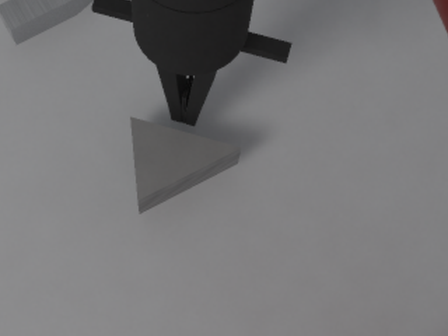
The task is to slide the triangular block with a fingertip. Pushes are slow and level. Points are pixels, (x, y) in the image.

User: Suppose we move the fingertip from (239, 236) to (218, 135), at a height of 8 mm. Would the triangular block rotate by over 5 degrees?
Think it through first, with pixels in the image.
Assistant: In the image, it goes mostly up.
The center of mass is at (169, 162).
The push's line passes right of the center of mass.
Pushing up, right of the center of mass, turns it counterclockwise.
Answer: Yes.
